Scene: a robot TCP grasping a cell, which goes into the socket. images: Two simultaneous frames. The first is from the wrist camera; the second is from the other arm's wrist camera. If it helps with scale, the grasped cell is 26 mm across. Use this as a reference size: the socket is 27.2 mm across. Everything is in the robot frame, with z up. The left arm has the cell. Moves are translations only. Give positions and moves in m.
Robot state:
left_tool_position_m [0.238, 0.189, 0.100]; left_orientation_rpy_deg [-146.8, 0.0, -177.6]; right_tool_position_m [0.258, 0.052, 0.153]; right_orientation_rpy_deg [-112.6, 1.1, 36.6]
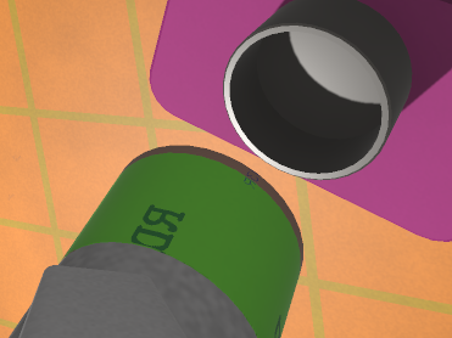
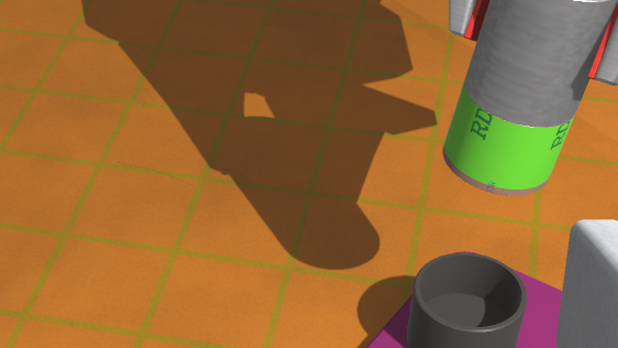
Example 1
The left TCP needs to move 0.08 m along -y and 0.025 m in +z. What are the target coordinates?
[0.238, 0.109, 0.125]
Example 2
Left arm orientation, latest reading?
[-146.8, 0.0, -177.6]
